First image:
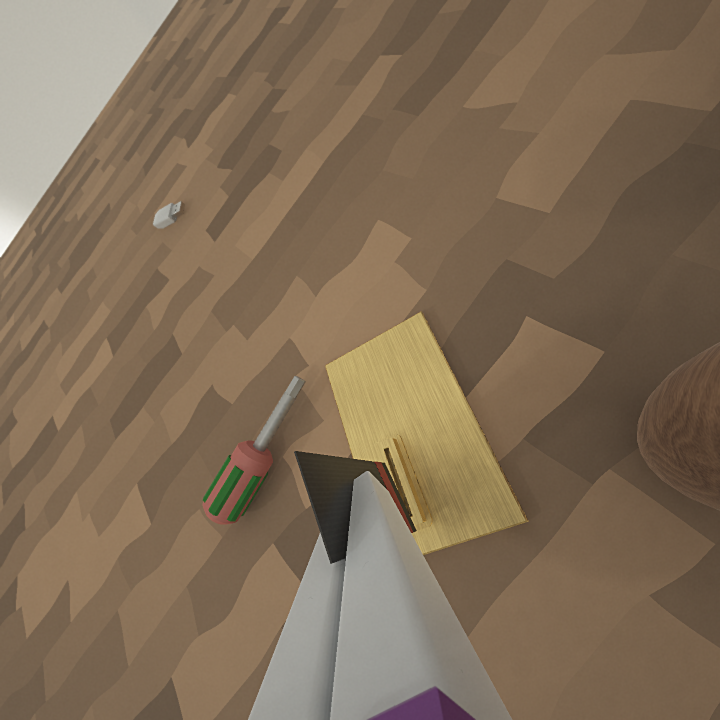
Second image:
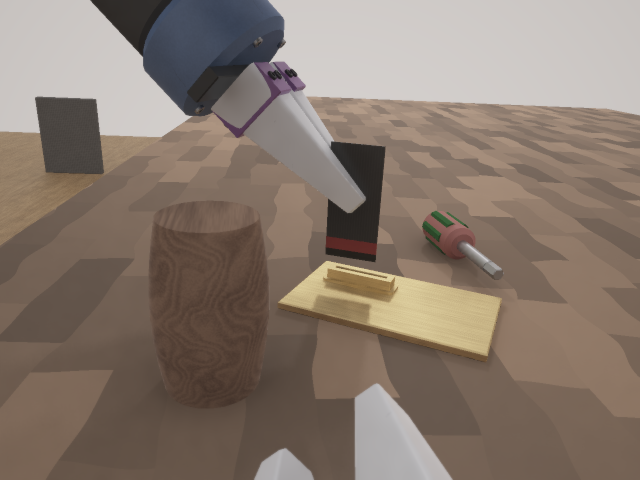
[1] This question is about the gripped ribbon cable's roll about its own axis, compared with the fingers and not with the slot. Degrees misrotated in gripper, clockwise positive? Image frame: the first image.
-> +4°
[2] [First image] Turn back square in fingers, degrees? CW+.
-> -4°
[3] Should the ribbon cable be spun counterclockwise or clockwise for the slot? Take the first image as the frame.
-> Clockwise
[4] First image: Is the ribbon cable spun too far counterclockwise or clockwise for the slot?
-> Counterclockwise
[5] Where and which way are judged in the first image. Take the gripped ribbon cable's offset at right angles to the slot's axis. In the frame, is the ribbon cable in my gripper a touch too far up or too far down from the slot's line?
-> down
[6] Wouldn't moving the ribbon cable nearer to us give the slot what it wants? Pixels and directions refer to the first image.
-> No
